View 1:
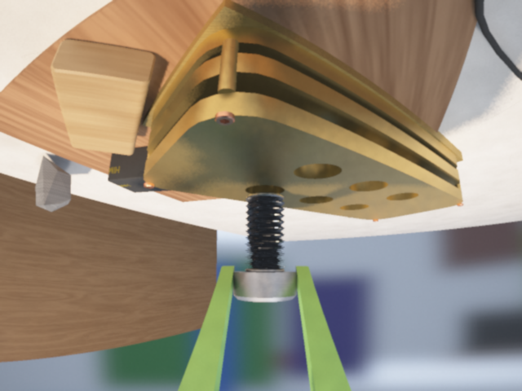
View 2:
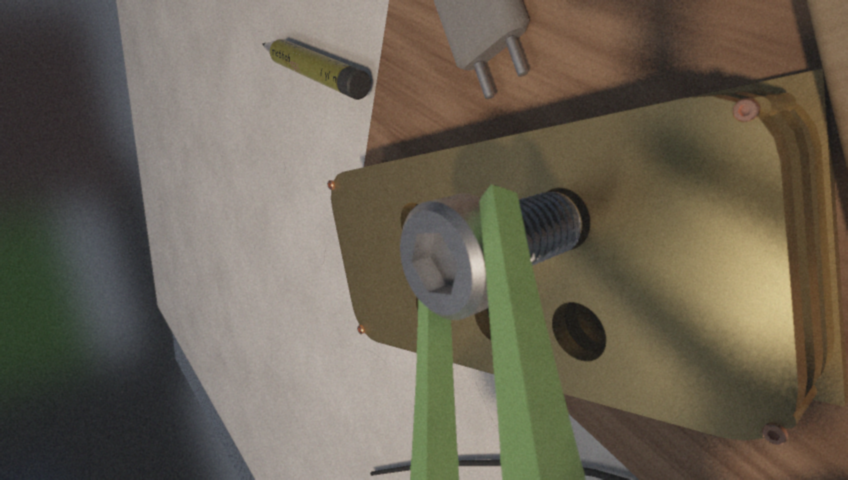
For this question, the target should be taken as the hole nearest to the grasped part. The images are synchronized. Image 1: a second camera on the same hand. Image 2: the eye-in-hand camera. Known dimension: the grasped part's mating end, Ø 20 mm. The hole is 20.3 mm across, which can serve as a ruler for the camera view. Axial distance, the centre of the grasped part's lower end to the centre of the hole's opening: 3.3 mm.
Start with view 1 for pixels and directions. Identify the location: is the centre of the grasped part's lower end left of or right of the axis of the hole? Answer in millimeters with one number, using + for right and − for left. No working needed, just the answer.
+0.2
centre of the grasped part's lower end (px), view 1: (265, 196)
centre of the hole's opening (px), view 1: (264, 190)
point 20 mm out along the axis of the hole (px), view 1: (264, 229)
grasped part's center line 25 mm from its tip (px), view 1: (265, 245)
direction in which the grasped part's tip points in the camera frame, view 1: [0.00, -0.97, 0.24]
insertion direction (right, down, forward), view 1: [0.00, -0.97, 0.24]
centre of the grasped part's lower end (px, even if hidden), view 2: (555, 221)
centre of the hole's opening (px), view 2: (561, 219)
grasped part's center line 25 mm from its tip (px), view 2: (502, 239)
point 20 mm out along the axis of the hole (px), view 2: (521, 233)
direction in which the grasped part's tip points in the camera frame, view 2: [0.76, -0.23, 0.62]
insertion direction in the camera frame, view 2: [0.75, -0.23, 0.62]
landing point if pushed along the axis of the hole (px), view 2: (561, 219)
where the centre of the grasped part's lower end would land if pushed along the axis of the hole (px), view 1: (265, 190)
